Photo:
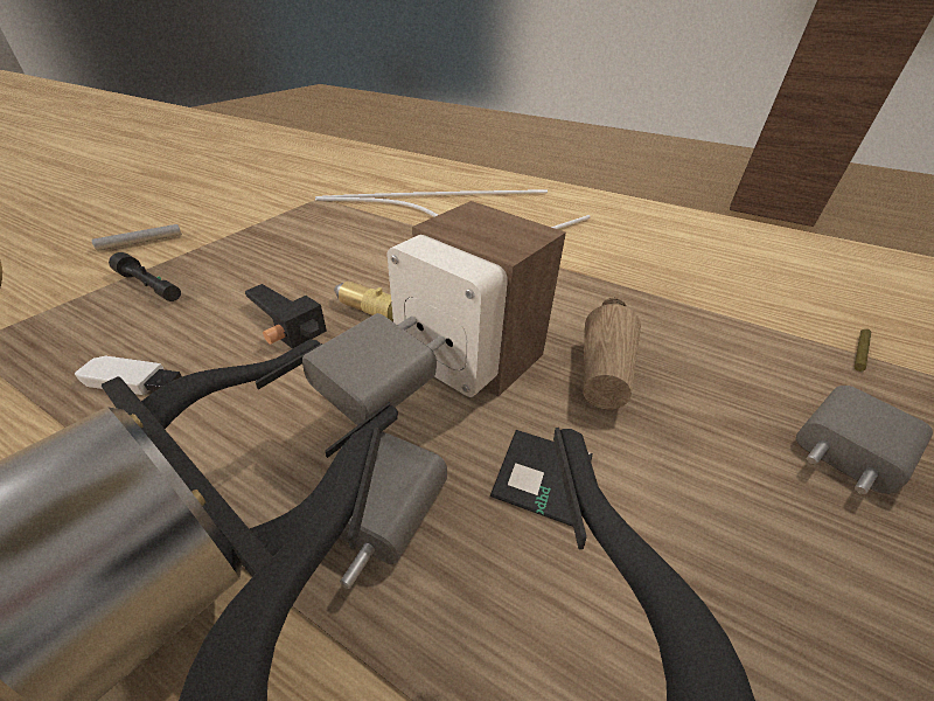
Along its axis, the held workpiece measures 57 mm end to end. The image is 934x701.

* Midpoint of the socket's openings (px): (434, 334)
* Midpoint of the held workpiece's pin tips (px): (428, 329)
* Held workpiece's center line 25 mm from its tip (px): (390, 354)
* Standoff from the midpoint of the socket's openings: 0.2 mm
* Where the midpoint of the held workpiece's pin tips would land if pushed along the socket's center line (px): (428, 329)
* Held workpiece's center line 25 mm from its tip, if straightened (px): (390, 354)

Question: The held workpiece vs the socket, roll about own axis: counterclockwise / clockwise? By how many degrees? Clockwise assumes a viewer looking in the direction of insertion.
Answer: 8 degrees clockwise

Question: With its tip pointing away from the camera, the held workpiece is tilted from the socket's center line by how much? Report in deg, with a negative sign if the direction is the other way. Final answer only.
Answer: 0

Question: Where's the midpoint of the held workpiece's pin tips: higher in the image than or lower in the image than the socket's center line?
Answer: Higher

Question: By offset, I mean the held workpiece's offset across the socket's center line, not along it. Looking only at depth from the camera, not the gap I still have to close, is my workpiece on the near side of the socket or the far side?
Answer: It's on the far side.

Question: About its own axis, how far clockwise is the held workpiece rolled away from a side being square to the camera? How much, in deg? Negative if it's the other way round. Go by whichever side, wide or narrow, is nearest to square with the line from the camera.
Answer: -34
